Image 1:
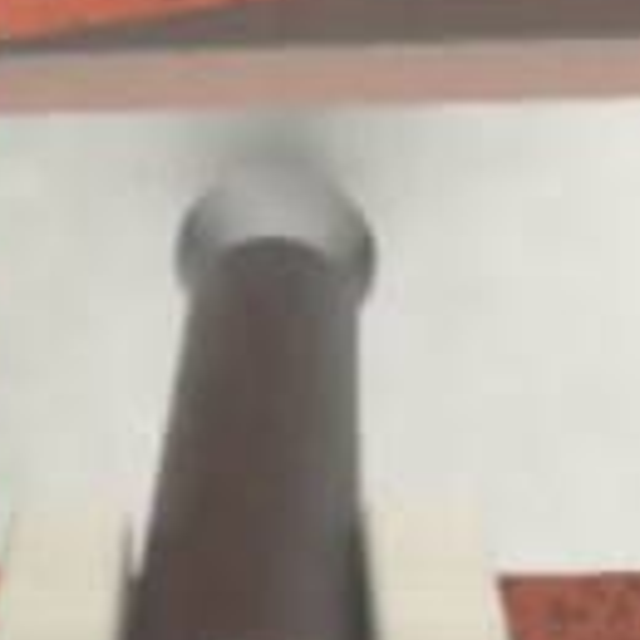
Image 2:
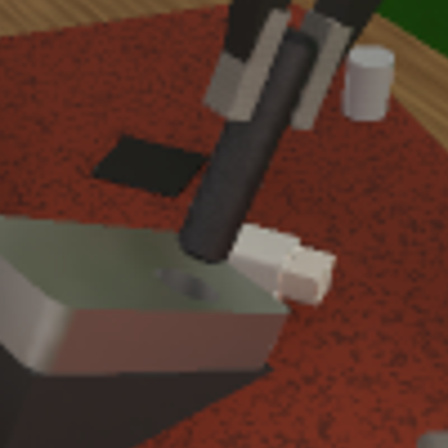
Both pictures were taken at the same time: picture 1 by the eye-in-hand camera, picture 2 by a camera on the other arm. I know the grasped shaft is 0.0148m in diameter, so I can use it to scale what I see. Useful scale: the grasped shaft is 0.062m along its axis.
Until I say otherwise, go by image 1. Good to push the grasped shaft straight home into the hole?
Yes. It's lined up and straight, so guide it straight in.
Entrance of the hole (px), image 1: [275, 262]
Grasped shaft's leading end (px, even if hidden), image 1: [273, 305]
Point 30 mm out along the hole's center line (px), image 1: [261, 421]
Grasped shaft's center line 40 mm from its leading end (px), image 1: [252, 561]
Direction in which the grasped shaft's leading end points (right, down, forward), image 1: [0.05, -0.47, 0.88]
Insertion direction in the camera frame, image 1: [0.05, -0.47, 0.88]
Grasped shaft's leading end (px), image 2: [199, 254]
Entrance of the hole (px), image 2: [187, 284]
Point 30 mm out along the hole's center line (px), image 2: [231, 183]
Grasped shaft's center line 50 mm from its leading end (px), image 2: [276, 77]
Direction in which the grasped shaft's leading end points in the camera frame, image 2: [-0.36, 0.85, 0.38]
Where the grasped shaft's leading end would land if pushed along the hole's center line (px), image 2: [186, 284]
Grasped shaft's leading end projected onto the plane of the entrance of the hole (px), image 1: [276, 263]
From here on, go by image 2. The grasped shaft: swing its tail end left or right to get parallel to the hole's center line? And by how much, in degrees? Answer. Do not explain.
0°
